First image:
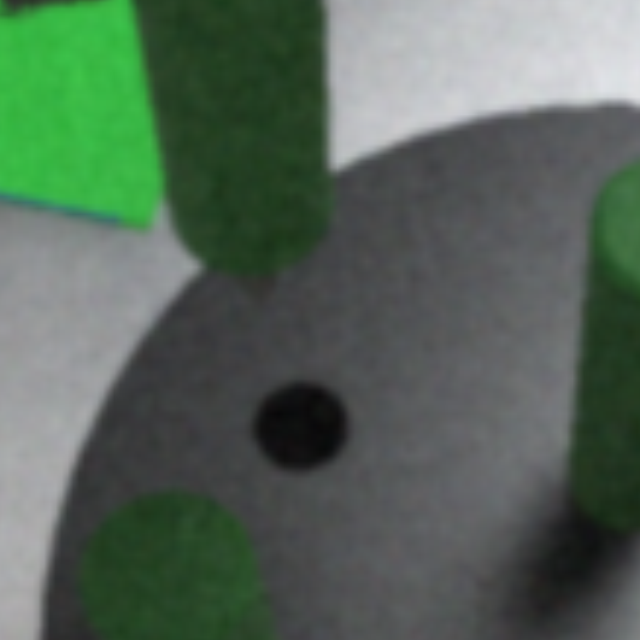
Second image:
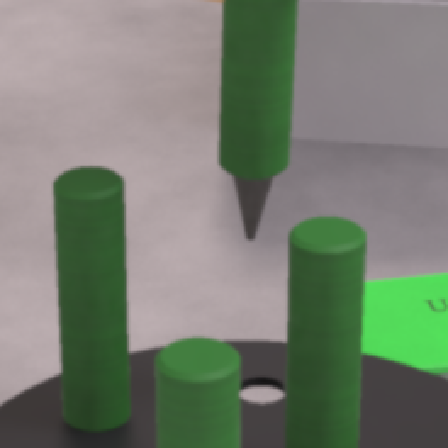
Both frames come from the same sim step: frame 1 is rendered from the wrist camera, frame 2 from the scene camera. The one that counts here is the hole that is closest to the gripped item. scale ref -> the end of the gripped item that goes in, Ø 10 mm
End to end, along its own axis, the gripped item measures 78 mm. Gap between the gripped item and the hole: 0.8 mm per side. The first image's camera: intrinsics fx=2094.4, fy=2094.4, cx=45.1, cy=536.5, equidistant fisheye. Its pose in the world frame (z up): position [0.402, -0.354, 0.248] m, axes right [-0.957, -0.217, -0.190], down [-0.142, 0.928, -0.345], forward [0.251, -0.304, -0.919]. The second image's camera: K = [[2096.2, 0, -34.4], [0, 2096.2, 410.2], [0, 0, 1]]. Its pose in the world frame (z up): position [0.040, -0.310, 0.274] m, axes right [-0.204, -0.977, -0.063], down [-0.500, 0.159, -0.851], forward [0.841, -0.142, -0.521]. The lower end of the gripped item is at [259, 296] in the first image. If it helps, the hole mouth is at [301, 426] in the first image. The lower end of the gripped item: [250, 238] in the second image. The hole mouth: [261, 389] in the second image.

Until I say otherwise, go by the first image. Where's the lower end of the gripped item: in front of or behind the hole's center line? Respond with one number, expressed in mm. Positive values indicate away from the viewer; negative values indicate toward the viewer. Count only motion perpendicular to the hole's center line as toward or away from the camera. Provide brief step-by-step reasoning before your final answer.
The first image: lower end at [259, 296], hole at [301, 426]
The second image: lower end at [250, 238], hole at [261, 389]
Let g be the gap along the axis, d the offset away from the first image's camera, and s the offset to the right in the first image
s ≈ -1.5 mm
In the first image it looks 13.6 mm out along the axis: 0.4 g + 0.92 d + 0.01 s = 13.6
In the second image it looks 33.5 mm out along the axis: 0.86 g + 0.33 d - 0.4 s = 33.5
Solving: g = 39.1 mm, d = -2.2 mm
Answer: -2.2
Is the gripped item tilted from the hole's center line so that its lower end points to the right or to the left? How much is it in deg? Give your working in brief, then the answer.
Lower end at [259, 296]
30 mm back along its center line: [244, 143]
If it were straight, that would be at [225, 144]
The difference has a component of 18.3 px to the right
At about 11.35 px/mm, that's 18.3 / 11.35 = 1.6 mm
Its rear end leans asin(1.6 / 30) = 3° that way, so its lower end points to the left
Answer: left, 3°
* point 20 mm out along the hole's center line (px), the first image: [286, 354]
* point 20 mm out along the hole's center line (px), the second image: [262, 314]
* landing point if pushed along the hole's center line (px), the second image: [249, 390]
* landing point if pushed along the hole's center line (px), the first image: [292, 447]
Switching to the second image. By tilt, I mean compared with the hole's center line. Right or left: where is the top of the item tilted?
right
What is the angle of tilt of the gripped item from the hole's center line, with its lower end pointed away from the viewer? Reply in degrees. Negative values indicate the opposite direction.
3
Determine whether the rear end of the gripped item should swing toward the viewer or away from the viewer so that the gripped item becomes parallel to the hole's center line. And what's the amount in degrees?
away, 3°
